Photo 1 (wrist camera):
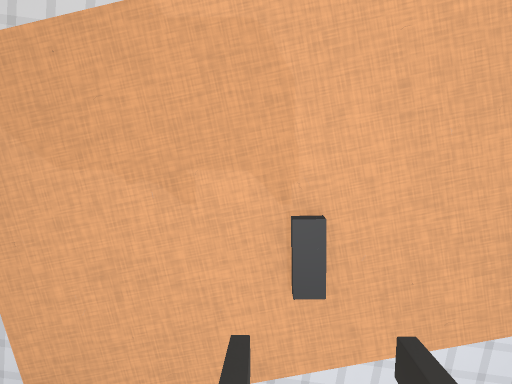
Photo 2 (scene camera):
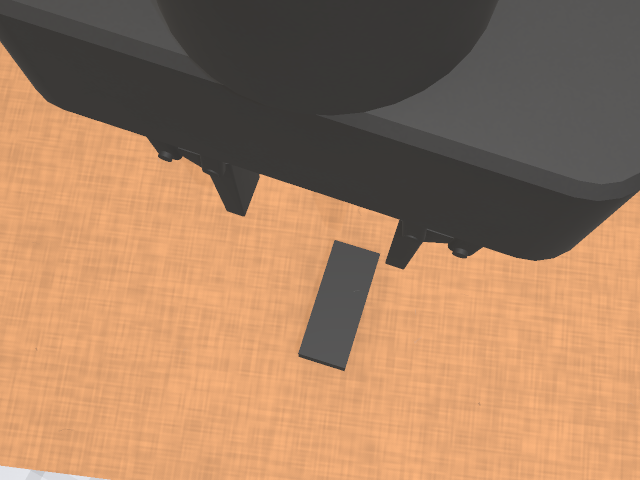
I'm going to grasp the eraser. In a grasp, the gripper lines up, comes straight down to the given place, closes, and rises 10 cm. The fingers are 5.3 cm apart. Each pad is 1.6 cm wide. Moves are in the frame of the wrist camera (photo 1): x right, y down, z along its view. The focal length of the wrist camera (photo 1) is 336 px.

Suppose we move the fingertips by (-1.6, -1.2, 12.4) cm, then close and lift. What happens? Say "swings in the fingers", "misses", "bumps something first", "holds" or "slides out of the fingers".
bumps something first

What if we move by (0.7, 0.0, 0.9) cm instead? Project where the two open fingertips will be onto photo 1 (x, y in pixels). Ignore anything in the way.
(268, 344) and (403, 345)

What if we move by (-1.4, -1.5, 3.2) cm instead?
(222, 289) and (337, 290)

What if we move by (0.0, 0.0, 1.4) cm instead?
(250, 339) and (381, 340)

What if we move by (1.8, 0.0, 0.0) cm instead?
(299, 355) and (445, 357)

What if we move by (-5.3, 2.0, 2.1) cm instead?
(128, 378) and (251, 379)

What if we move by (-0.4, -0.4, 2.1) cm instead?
(241, 321) and (364, 322)

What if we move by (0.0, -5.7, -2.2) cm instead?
(249, 201) and (426, 201)
